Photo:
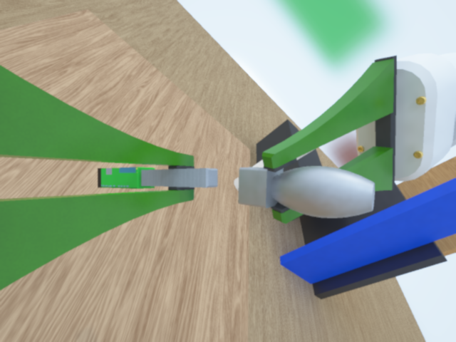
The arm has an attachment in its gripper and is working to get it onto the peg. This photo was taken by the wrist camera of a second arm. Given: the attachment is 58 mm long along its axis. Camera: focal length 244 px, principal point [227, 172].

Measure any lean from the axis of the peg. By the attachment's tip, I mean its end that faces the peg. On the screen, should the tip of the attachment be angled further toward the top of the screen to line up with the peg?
No
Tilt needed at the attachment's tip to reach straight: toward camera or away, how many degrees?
Toward, 3°
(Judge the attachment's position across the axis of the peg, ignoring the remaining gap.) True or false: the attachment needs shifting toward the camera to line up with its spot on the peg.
True
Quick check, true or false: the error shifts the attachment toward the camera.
False
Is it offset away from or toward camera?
Away
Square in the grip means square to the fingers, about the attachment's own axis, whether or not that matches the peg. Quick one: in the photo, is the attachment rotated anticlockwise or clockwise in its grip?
It's rotated clockwise in its grip.
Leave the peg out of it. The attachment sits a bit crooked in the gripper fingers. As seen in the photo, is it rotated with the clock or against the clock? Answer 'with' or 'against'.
with
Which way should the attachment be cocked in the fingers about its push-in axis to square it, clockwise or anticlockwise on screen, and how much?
anticlockwise, 23°
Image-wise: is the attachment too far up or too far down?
Too far down
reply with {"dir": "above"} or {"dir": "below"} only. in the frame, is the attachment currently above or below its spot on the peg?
{"dir": "below"}
